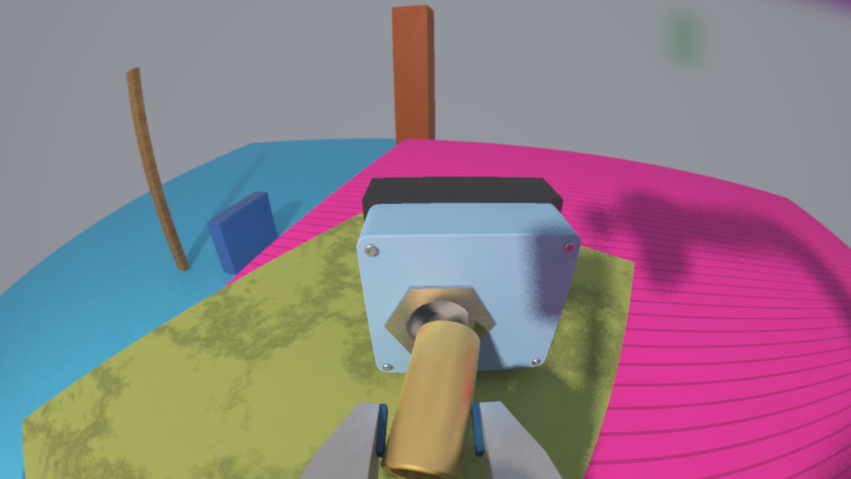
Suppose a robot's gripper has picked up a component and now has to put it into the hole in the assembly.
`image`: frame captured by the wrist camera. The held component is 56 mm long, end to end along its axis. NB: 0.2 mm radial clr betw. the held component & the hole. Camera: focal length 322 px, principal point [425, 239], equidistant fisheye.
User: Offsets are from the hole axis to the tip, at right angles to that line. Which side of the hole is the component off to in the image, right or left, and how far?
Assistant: Right, 3 mm
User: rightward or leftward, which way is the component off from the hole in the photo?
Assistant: rightward
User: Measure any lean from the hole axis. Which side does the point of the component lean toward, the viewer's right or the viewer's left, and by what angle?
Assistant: The viewer's right, 12°
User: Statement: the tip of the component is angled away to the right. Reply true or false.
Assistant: true
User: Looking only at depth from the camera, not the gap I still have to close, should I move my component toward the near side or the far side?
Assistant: Toward the near side.
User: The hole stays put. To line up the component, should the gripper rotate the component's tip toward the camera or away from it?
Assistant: Rotate the tip 7° away from the camera.
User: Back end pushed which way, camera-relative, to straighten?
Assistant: Toward the camera.
